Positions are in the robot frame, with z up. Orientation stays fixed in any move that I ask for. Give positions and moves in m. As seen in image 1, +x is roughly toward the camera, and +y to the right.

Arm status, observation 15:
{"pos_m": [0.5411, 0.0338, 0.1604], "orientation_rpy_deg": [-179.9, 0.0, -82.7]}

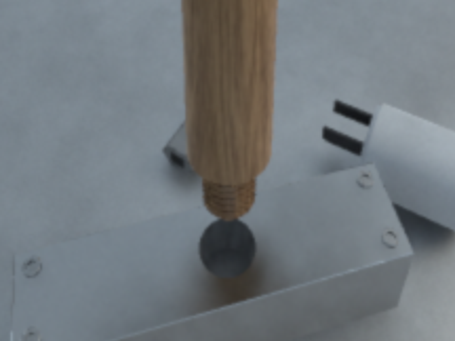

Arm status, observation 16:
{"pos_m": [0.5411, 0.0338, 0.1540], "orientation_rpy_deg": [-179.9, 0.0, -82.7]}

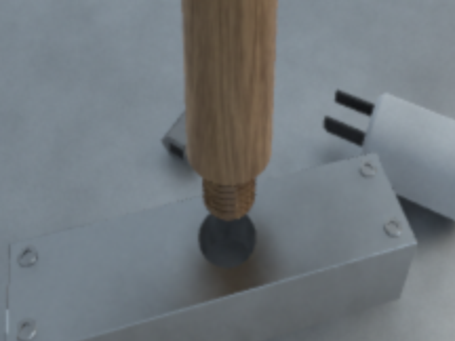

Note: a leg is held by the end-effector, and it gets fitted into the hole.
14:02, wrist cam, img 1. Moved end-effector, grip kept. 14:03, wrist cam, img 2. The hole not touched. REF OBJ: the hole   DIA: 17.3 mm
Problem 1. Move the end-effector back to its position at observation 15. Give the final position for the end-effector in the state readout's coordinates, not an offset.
[0.5411, 0.0338, 0.1604]

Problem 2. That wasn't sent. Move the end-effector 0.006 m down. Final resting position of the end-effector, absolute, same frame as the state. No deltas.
[0.5411, 0.0338, 0.1480]

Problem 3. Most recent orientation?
[-179.9, 0.0, -82.7]
